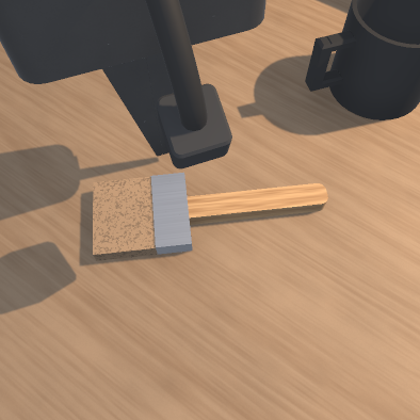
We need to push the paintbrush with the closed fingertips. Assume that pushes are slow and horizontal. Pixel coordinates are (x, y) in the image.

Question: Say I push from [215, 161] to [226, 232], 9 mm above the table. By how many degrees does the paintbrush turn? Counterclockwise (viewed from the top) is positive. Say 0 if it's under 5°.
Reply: -24
